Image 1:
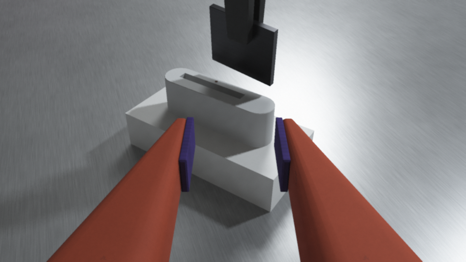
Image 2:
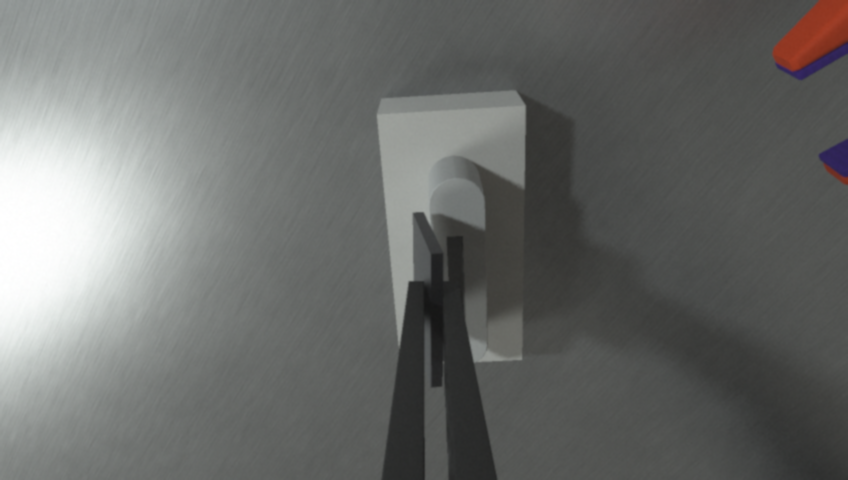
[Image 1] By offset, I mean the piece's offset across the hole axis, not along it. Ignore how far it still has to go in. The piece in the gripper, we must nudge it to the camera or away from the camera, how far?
To the camera, 4 mm.
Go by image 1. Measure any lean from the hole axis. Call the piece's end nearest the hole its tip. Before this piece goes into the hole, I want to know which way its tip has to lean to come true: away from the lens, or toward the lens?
Toward the lens
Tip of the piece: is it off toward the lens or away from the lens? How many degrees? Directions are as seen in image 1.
Away from the lens, 10°
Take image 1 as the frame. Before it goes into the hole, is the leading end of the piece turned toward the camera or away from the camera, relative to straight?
away
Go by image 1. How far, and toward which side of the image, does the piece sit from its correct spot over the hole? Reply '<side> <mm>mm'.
right 21mm
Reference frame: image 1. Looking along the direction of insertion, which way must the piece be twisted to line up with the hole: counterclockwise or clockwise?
counterclockwise
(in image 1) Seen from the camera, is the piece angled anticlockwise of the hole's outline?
No
